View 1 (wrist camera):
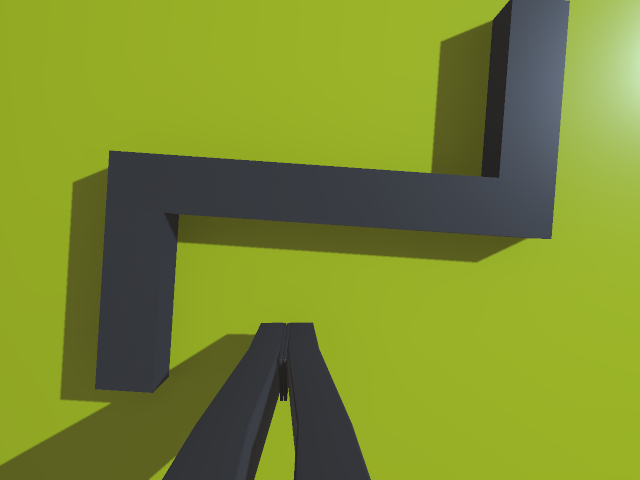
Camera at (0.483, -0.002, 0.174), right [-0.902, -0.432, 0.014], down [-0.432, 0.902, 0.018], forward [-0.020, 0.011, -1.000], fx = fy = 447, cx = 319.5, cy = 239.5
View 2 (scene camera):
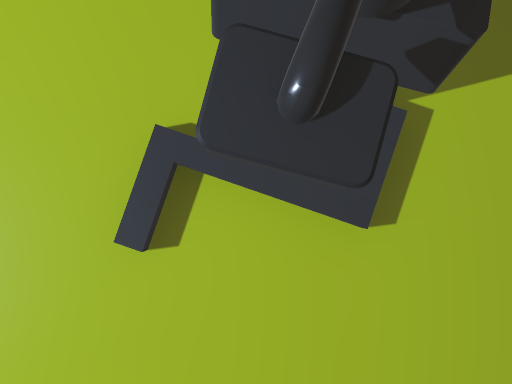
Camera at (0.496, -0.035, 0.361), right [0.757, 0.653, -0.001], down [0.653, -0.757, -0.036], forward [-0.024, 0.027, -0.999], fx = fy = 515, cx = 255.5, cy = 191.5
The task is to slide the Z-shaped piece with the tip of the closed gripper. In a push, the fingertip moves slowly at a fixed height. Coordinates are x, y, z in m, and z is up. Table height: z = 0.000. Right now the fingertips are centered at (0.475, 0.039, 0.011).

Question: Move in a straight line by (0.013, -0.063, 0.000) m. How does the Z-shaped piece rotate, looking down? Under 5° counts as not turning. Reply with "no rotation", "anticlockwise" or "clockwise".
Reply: no rotation

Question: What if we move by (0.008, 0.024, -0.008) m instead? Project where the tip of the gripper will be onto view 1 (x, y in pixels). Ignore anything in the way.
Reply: (243, 383)
